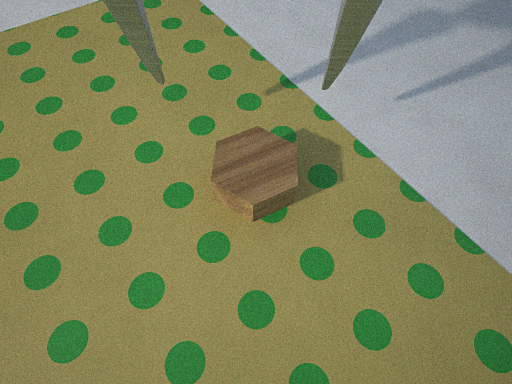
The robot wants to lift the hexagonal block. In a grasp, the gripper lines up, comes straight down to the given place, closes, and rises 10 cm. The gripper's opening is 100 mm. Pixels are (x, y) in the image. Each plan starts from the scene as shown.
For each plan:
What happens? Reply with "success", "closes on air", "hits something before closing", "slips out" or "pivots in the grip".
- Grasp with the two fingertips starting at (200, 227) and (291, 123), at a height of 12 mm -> success
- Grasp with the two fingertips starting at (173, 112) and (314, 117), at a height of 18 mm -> closes on air
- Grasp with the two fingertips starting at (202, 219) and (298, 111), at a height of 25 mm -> closes on air
